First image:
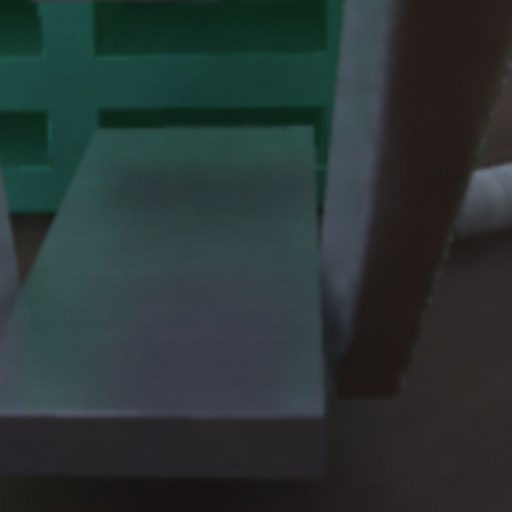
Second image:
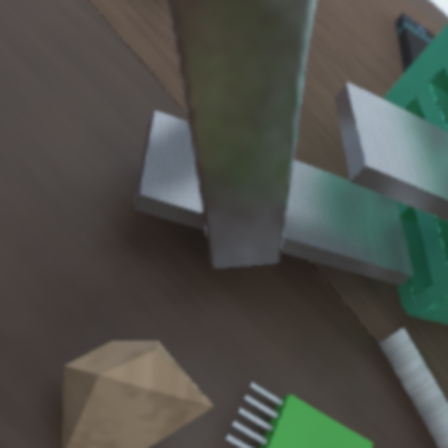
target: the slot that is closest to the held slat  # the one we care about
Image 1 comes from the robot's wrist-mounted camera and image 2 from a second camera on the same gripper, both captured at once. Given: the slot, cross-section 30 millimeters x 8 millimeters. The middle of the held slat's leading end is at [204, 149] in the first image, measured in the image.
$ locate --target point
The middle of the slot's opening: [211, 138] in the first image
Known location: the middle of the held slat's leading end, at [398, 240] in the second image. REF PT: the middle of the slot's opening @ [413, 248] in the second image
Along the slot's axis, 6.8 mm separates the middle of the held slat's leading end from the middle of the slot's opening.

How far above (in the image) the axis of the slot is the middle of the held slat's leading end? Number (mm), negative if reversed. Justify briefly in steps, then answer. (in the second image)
Tip at [398, 240], slot at [413, 248]
Gap along the axis ≈ 6.8 mm
Pushed straight in, it lands at [414, 246]
Its miss has a component of 2.7 px toward the top of the picture
Scale that way ≈ 3.29 px/mm
Offset = 2.7 / 3.29 = 0.8 mm
So: 0.8

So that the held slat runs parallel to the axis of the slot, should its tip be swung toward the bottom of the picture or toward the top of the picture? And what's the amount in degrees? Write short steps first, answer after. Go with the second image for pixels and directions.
Tip at [398, 240]
50 mm back along its center line: [248, 190]
If it were straight, that would be at [249, 190]
The difference has a component of 0.1 px toward the bottom of the picture
At about 3.95 px/mm, that's 0.1 / 3.95 = 0.0 mm
Its tail end leans asin(0.0 / 50) = 0° that way
So: 0°

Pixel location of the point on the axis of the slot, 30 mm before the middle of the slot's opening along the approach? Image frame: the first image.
[197, 214]

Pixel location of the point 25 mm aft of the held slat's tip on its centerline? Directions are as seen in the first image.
[191, 215]

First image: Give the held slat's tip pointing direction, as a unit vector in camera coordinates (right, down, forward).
[0.09, -0.45, 0.89]

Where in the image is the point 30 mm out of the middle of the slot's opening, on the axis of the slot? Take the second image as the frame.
[334, 222]

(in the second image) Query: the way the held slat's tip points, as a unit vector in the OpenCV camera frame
[0.90, 0.28, 0.34]

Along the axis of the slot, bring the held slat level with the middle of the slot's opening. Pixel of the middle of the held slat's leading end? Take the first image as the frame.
[207, 134]
